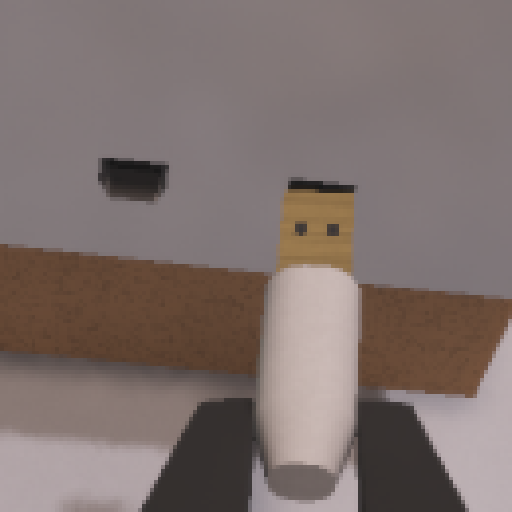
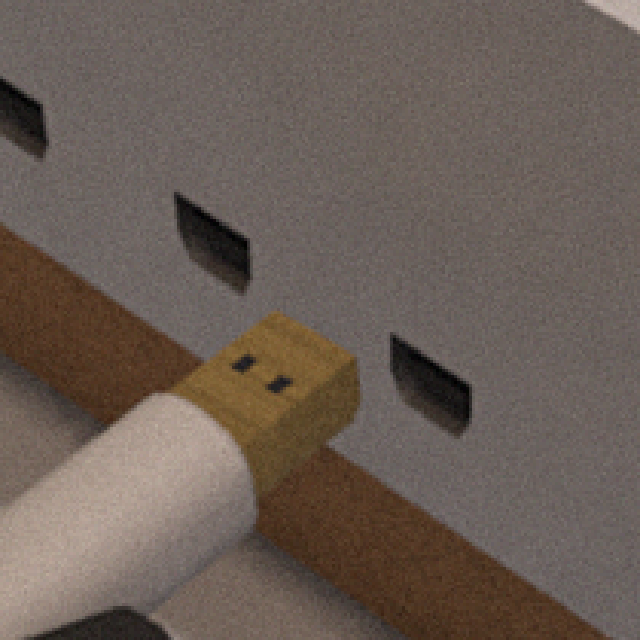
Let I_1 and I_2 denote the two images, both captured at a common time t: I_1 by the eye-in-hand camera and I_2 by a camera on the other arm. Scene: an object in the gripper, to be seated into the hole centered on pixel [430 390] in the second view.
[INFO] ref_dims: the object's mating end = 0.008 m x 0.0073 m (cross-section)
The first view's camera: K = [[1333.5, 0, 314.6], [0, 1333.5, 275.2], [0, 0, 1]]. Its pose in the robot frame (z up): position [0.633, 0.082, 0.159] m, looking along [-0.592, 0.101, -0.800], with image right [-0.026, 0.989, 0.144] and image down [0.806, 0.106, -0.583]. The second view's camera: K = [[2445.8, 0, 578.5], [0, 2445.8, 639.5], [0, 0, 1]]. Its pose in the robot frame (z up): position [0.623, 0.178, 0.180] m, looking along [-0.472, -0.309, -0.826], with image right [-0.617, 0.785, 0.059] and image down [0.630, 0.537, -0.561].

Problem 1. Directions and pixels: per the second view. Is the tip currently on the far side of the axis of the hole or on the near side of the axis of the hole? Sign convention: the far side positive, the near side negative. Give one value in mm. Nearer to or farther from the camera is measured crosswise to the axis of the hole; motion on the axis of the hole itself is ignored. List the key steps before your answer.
The second view: tip at (322, 367), hole at (430, 390)
The first view: tip at (318, 211), hole at (318, 201)
Let g be the gap along the axis, d the offset away from the second view's camera, and s the offset downward in the second view
s ≈ -6.7 mm
In the second view it looks 4.8 mm out along the axis: 0.87 g + 0.5 d + 0.01 s = 4.8
In the first view it looks 0.1 mm across the axis (right is positive): -0.59 d + 0.8 s = 0.1
Solving: g = 10.9 mm, d = -9.3 mm
Answer: -9.3
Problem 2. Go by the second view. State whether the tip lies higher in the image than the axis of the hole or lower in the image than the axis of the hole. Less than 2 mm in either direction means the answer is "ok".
Higher
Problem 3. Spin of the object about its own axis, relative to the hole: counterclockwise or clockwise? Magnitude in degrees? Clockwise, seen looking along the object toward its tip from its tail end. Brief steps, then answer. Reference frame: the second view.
Across its tip, its midline runs from (283, 344) to (362, 391)
Matched to the hole, that would run from (282, 339) to (363, 396)
So it's rolled about 8° counterclockwise
Answer: 8° counterclockwise
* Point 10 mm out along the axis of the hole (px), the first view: (316, 265)
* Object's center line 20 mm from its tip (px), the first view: (309, 357)
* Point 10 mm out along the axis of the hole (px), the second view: (346, 466)
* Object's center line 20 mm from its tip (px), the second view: (123, 525)
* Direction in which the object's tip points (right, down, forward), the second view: [0.64, -0.60, 0.48]
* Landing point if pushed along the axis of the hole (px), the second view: (418, 284)
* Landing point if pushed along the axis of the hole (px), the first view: (321, 141)
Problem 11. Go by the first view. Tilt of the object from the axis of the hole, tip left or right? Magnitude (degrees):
1° right
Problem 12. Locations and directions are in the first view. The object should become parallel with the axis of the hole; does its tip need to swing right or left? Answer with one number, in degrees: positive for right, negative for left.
-1
